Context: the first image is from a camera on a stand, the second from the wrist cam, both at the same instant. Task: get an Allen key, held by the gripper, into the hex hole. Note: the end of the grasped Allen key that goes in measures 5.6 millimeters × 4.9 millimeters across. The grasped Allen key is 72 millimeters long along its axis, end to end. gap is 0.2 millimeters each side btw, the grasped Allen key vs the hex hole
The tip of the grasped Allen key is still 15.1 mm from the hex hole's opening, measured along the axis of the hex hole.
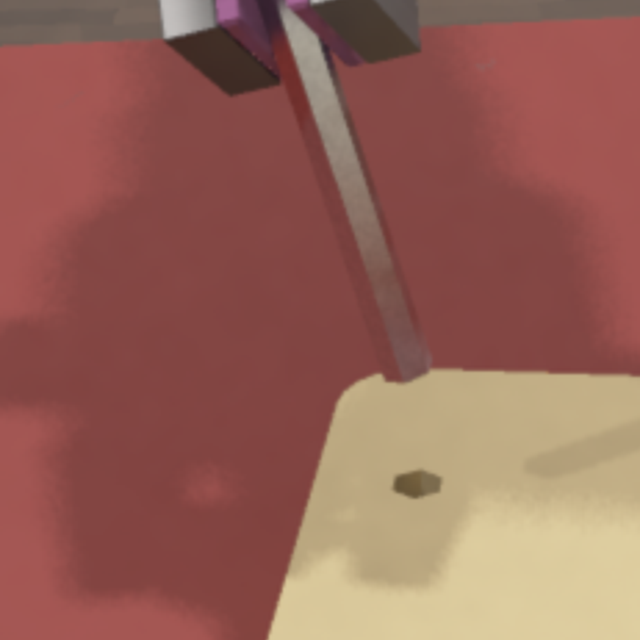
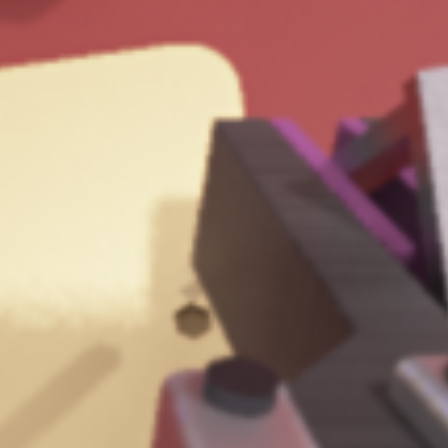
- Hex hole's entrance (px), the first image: (417, 484)
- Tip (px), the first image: (409, 374)
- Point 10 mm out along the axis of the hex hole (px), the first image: (415, 403)
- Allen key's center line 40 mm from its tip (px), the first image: (294, 29)
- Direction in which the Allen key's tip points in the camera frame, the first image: [0.28, 0.91, 0.31]
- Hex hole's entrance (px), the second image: (192, 320)
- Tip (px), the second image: (192, 282)
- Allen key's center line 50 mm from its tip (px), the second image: (344, 178)
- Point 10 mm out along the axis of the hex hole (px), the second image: (193, 308)
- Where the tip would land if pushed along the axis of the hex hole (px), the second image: (191, 303)
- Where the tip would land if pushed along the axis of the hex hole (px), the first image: (413, 496)

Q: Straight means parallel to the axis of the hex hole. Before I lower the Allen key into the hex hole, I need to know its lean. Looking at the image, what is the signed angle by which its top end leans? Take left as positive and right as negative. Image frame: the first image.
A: 15°

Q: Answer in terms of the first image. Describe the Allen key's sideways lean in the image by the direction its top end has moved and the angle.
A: Left, 15°

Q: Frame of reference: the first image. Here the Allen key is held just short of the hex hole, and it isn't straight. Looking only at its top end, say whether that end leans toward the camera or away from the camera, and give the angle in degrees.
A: Away from the camera, 4°

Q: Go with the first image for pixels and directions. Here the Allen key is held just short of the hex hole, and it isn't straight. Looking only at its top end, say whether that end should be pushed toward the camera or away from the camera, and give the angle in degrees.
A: Toward the camera, 4°

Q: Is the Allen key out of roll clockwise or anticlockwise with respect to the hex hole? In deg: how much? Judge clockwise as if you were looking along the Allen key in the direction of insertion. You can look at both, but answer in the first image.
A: Clockwise, 2°

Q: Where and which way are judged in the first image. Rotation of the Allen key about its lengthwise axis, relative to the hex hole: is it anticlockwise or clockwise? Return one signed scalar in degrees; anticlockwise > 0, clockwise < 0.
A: -2

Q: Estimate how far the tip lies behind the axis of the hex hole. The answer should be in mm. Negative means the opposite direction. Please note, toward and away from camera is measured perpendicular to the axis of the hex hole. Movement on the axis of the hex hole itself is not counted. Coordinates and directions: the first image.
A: -3

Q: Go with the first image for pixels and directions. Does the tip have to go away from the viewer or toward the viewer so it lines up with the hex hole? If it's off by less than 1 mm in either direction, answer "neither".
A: Away
